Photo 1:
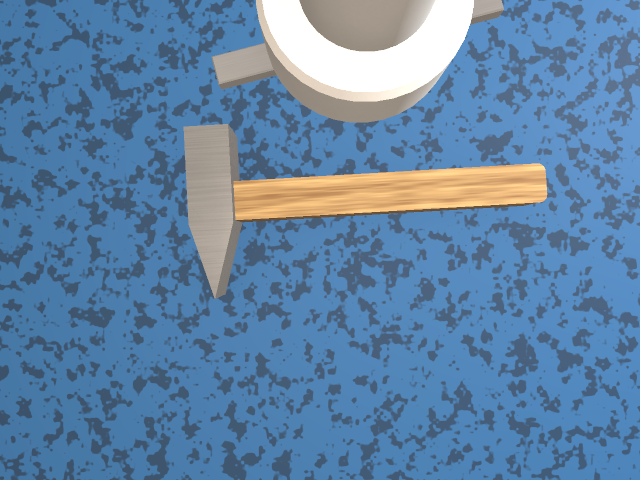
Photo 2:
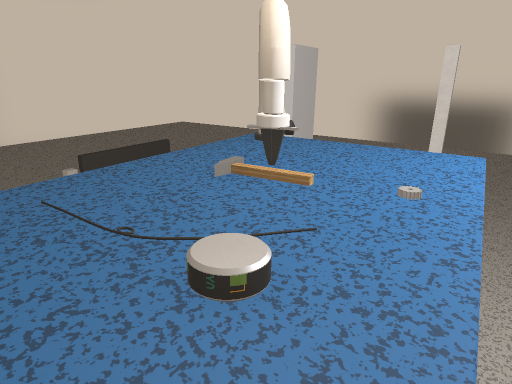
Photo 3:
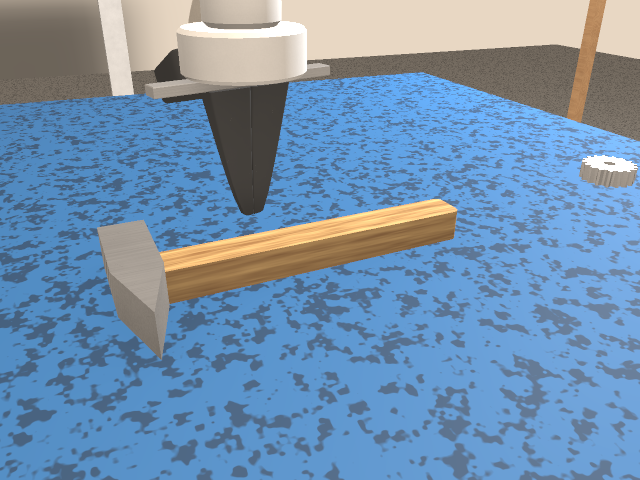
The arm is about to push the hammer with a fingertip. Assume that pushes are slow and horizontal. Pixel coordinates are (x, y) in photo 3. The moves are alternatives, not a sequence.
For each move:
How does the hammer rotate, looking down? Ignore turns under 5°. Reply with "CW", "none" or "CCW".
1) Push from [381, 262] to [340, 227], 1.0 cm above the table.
CCW
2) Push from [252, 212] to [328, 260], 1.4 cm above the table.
CW
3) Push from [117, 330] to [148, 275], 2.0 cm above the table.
CCW
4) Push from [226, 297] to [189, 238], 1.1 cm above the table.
CCW
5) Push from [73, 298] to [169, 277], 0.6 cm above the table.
none
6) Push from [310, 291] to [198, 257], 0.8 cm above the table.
CCW
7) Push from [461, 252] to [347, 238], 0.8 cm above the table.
CCW
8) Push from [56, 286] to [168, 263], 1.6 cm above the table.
none
